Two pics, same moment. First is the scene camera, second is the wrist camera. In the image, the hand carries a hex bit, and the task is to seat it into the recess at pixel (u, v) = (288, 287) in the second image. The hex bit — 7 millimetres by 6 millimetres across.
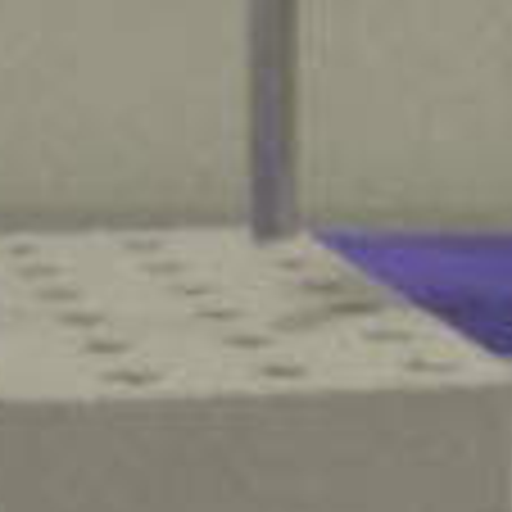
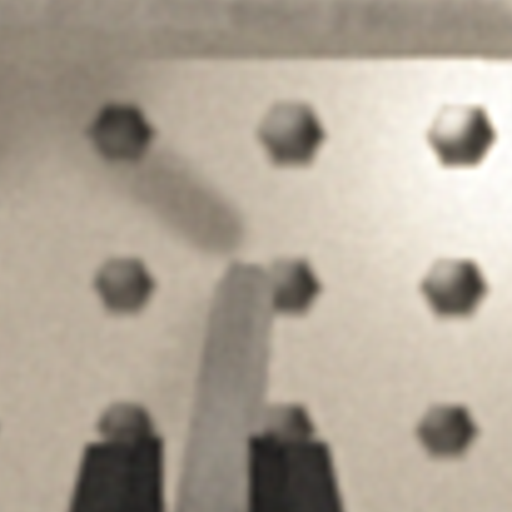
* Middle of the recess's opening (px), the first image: (250, 339)
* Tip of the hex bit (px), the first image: (273, 237)
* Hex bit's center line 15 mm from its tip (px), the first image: (272, 123)
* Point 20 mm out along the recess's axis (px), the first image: (250, 187)
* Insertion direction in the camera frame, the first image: [-0.01, 0.97, 0.26]
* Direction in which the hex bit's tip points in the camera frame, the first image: [0.00, 0.98, 0.22]
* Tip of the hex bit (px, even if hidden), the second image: (244, 286)
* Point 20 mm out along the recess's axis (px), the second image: (293, 343)
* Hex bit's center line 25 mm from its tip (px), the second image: (234, 362)
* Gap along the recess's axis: 13 mm
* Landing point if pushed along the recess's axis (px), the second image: (244, 254)
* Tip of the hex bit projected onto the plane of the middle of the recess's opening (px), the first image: (272, 331)

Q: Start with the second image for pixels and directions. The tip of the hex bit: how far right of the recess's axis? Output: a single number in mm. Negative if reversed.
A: -5

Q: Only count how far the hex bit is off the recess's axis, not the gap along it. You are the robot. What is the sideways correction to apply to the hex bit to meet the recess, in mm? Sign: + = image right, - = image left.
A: +5 mm

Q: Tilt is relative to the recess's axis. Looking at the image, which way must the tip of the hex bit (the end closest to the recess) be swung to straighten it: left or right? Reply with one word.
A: left

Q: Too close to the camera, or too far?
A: Too close.

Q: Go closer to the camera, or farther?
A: Farther.
